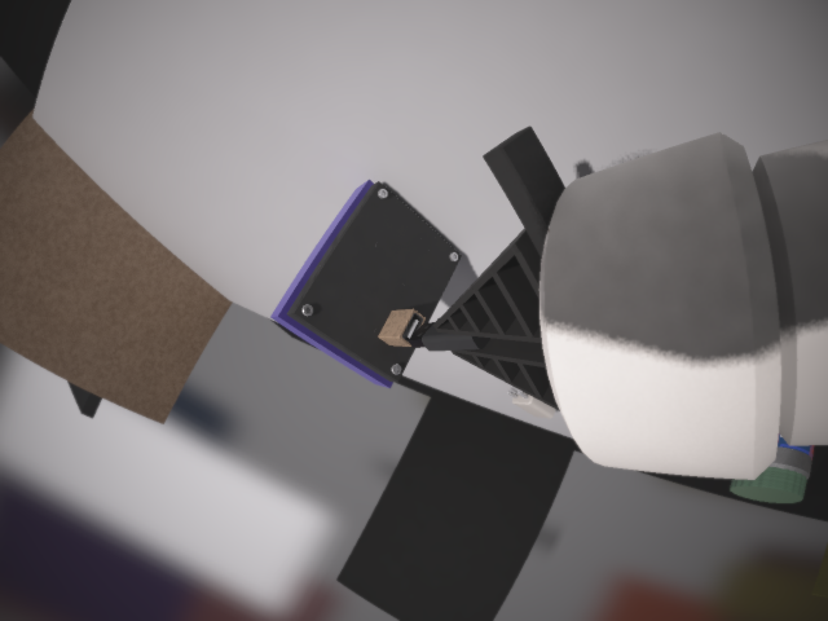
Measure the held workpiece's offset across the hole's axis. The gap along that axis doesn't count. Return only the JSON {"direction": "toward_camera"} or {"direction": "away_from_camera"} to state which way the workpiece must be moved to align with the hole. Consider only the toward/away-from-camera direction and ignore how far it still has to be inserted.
{"direction": "away_from_camera"}

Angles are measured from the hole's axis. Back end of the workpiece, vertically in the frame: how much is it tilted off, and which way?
4°, up

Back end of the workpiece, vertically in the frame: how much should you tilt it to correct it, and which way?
4°, down

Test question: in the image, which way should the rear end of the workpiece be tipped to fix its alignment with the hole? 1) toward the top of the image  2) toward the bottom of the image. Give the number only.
2

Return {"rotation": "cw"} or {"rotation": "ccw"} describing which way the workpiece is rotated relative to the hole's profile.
{"rotation": "cw"}

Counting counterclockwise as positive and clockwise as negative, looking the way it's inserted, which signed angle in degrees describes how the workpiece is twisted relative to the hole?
-18°

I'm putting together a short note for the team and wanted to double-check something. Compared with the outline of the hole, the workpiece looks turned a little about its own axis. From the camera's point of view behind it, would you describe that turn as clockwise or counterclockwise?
Clockwise

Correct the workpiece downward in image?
No

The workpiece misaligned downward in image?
Yes

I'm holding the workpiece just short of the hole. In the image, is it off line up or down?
down
